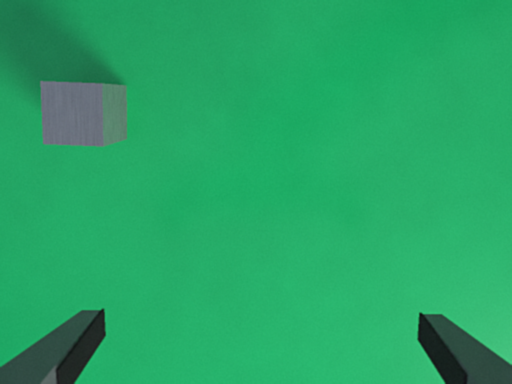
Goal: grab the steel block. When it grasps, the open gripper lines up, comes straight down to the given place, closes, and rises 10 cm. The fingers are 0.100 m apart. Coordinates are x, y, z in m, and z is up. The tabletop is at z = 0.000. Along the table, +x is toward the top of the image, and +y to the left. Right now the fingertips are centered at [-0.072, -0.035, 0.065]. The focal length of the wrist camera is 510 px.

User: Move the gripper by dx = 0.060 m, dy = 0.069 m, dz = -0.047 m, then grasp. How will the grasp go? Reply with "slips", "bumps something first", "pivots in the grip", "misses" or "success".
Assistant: success
